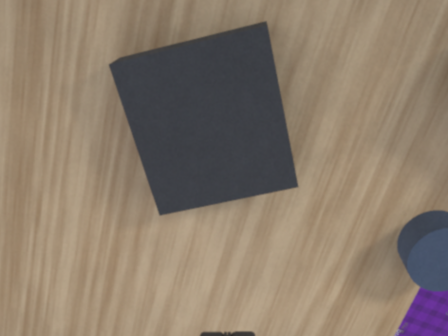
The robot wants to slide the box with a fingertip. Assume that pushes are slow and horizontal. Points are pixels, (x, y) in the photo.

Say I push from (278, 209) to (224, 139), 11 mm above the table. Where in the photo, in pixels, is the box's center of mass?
(210, 123)

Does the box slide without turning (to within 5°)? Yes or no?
Yes
